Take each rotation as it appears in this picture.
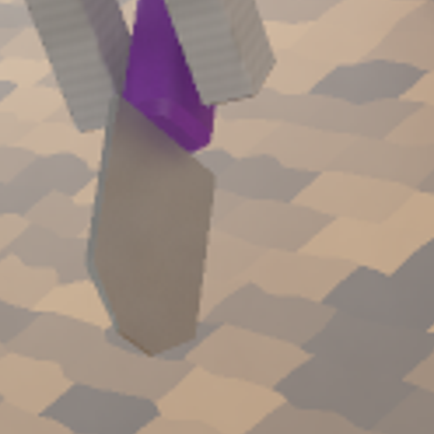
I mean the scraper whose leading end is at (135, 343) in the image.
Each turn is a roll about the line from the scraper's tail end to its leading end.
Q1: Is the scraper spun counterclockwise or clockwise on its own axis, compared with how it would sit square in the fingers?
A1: Counterclockwise
